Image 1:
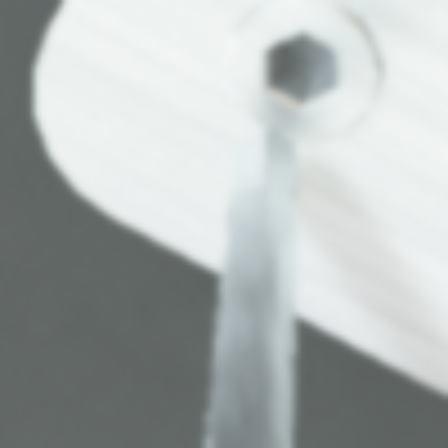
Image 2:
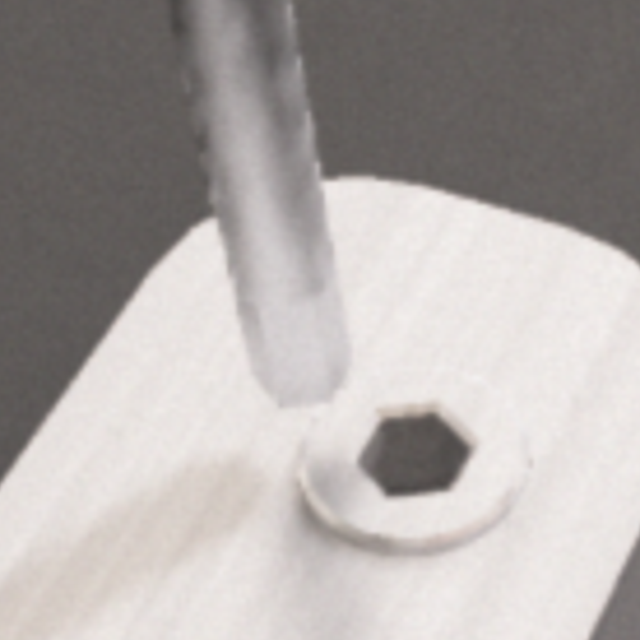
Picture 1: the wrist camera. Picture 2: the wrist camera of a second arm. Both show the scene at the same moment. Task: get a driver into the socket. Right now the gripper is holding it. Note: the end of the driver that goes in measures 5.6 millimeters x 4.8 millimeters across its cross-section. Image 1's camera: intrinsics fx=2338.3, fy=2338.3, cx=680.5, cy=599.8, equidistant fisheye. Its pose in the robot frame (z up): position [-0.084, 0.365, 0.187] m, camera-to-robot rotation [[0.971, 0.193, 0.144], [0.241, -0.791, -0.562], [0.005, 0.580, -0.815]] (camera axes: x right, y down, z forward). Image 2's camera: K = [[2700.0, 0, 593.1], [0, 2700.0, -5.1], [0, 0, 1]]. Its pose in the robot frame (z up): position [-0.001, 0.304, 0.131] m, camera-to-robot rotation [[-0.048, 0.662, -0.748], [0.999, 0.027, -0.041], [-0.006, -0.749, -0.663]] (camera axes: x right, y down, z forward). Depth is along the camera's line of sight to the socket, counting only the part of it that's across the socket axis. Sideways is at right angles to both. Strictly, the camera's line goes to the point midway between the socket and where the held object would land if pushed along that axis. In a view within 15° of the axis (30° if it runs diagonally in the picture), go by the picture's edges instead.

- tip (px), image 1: (267,157)
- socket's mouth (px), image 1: (302,71)
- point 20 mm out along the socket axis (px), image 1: (264,176)
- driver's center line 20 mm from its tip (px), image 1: (258,283)
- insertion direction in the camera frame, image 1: [-0.01, -0.58, 0.81]
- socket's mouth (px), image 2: (413,449)
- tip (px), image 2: (303,372)
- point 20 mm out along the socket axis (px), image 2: (392,195)
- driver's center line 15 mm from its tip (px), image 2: (269,205)
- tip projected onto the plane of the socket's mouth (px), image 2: (310,428)
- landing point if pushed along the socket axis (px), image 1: (275,133)

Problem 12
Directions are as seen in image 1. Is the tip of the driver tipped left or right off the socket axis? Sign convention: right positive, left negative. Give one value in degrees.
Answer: -7

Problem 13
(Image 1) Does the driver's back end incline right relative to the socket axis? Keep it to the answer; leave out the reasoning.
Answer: yes

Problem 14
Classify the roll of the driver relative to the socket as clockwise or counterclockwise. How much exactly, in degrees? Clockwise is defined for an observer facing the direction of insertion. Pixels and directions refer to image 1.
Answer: 0°

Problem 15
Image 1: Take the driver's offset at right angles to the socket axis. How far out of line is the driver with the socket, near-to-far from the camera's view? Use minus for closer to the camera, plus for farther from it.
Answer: +6.0 mm

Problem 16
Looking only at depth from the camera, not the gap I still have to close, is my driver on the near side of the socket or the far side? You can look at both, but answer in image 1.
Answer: It's on the far side.

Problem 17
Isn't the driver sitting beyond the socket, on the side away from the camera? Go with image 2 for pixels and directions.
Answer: Yes

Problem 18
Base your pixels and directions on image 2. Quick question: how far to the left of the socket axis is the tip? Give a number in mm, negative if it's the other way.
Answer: 5.5

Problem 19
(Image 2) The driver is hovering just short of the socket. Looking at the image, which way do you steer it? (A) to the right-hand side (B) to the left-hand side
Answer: A
